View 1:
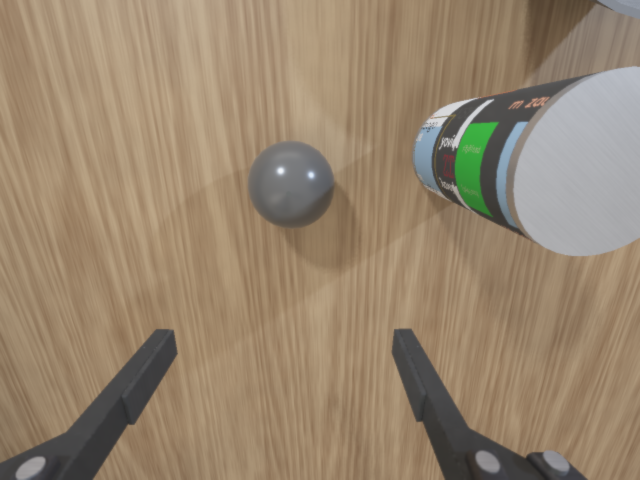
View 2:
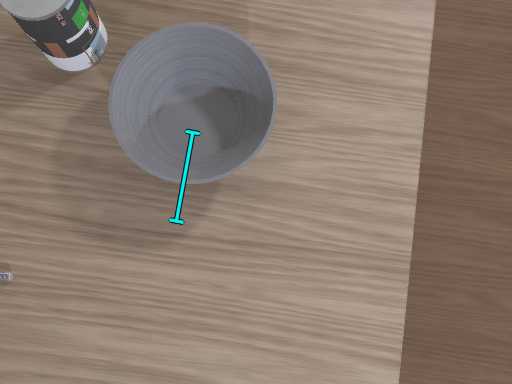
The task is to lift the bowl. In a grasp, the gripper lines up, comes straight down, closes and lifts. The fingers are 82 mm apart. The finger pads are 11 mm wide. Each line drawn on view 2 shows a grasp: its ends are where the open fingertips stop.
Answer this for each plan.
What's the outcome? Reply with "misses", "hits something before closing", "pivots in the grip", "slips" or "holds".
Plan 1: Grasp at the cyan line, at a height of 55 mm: pivots in the grip
